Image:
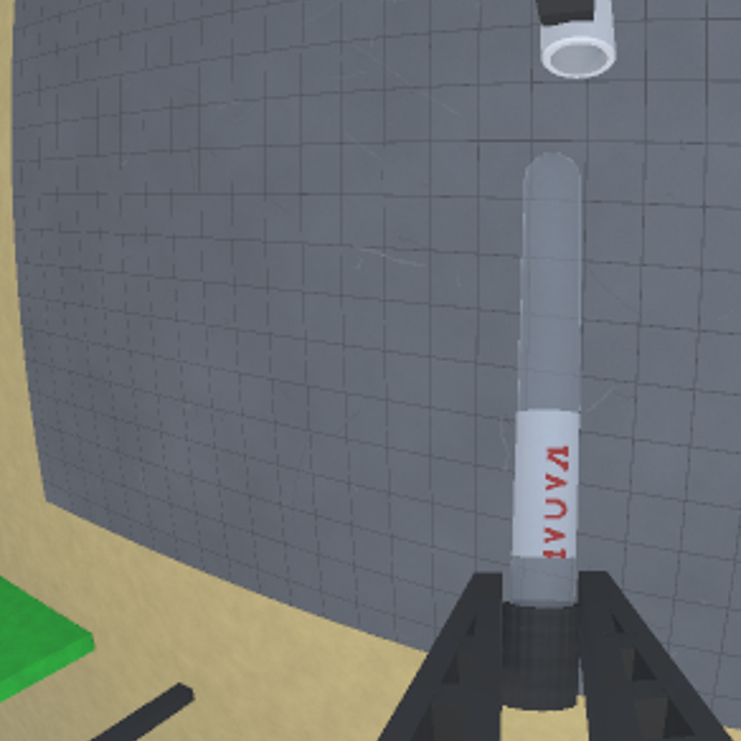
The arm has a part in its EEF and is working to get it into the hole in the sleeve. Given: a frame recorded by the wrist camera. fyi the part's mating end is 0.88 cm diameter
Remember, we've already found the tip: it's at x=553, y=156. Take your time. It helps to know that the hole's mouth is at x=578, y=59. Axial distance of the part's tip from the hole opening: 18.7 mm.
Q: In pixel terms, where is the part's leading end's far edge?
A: x=553, y=161
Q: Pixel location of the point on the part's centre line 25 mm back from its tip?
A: x=550, y=311
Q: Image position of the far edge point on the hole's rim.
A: x=579, y=74
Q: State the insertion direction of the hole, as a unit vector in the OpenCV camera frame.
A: [0.00, -0.96, 0.28]
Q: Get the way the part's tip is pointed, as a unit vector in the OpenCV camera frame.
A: [0.04, -0.96, 0.28]
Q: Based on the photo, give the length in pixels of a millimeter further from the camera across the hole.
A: 3.2
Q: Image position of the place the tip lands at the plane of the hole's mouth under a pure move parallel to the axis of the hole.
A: x=549, y=56
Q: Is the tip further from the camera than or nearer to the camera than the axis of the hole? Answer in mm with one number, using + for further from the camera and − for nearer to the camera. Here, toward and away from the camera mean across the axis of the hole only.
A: -1.3
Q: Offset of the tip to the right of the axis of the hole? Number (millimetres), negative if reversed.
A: -4.9
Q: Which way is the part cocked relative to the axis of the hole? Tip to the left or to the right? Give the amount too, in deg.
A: Right, 2 degrees
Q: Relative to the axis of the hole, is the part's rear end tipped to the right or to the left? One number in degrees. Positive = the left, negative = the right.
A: 2
